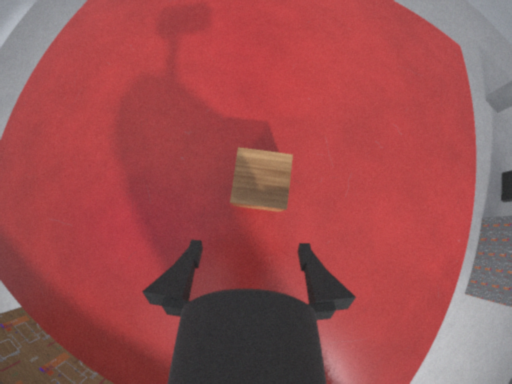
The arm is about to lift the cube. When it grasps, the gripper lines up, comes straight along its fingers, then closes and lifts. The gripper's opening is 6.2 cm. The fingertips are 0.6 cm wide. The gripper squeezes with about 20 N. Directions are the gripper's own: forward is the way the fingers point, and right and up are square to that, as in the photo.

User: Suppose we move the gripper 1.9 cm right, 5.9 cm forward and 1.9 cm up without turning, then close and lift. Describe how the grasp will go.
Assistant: A finger hits the cube on the way in.

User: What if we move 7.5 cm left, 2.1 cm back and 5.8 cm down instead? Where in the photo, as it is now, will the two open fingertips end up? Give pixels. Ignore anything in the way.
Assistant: (124, 299) and (192, 311)

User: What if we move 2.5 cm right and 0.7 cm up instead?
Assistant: (241, 239) and (336, 239)

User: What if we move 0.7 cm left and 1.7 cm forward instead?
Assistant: (198, 226) and (285, 229)

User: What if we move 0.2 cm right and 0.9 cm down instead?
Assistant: (207, 253) and (299, 255)
